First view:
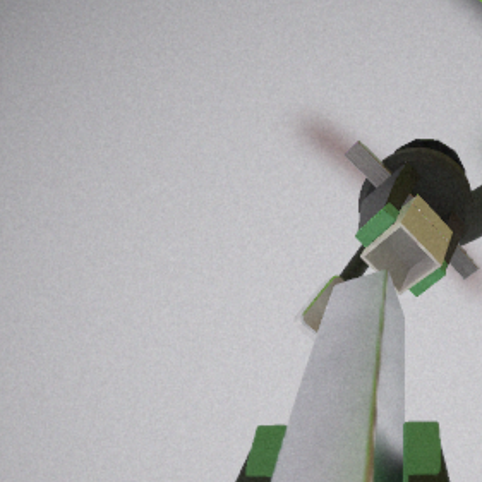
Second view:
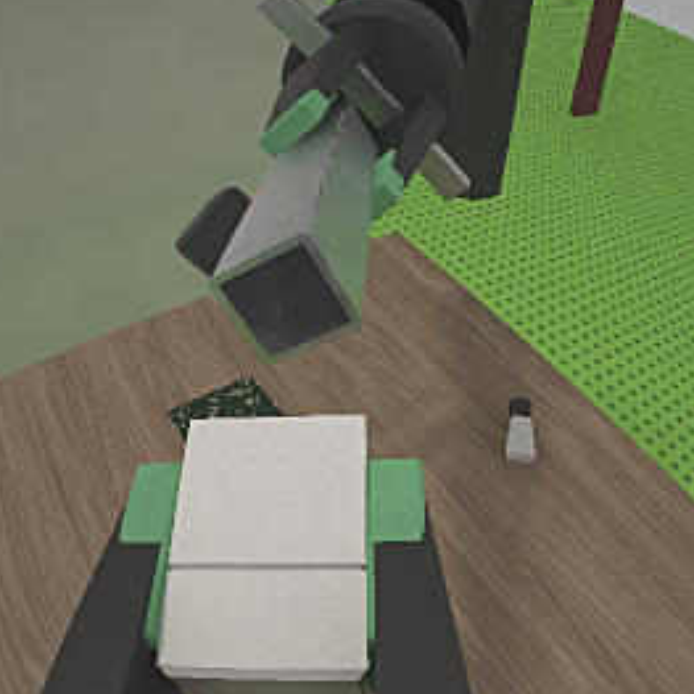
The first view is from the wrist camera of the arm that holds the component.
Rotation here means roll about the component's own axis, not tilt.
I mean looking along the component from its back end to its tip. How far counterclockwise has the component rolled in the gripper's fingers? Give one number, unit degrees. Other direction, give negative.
15
